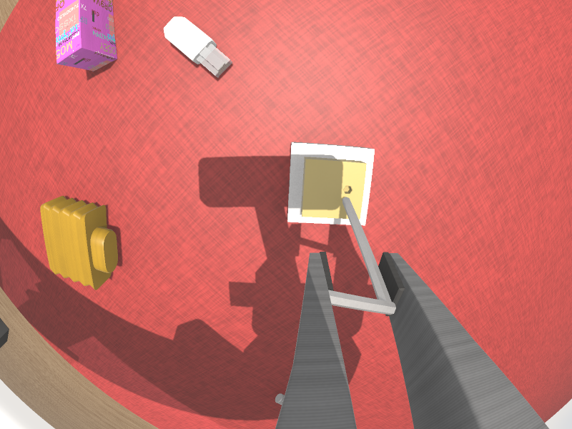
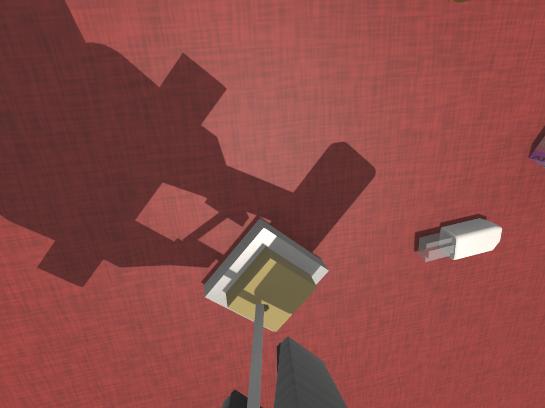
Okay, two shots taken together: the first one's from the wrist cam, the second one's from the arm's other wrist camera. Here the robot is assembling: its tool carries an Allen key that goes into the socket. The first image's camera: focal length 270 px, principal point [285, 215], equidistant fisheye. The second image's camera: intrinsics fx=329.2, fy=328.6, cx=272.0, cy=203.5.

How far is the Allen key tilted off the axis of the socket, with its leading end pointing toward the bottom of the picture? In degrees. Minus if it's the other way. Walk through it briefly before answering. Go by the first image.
Leading end at [345, 200]
50 mm back along its center line: [373, 271]
If it were straight, that would be at [376, 240]
The difference has a component of 33.4 px toward the bottom of the picture
At about 2.7 px/mm, that's 33.4 / 2.7 = 12.4 mm
Its tail end leans asin(12.4 / 50) = 14° that way, so its leading end points toward the top of the picture
=> -14
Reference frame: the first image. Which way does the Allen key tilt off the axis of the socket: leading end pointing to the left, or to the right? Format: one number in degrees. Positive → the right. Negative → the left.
-1
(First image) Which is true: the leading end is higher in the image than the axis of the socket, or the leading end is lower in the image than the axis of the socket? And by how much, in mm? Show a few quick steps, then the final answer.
Leading end at [345, 200], socket at [348, 190]
Gap along the axis ≈ 2.8 mm
Pushed straight in, it lands at [344, 198]
Its miss has a component of 8.6 px toward the bottom of the picture
Scale that way ≈ 1.94 px/mm
Offset = 8.6 / 1.94 = 4.4 mm
=> lower, 4.4 mm
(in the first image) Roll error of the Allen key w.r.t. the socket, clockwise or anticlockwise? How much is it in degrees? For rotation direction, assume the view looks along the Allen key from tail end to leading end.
Hard to tell from this view: somewhere between 38 deg clockwise and 9 deg clockwise. A closer look or another angle would help.
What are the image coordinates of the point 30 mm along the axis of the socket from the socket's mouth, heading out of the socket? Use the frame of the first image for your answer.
[364, 207]
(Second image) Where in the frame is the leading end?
[260, 306]
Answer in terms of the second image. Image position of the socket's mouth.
[264, 308]
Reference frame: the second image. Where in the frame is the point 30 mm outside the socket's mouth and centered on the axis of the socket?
[279, 360]
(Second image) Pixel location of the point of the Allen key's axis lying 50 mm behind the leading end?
[253, 399]
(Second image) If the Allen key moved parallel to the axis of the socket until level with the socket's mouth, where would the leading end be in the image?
[258, 302]
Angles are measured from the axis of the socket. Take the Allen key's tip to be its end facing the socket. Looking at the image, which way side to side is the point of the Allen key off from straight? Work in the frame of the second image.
Right
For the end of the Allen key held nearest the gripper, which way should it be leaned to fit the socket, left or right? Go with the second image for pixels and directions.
right
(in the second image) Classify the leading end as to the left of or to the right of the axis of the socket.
left
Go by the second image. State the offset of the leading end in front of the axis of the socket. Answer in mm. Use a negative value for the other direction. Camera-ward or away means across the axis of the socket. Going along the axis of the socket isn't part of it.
+4.3
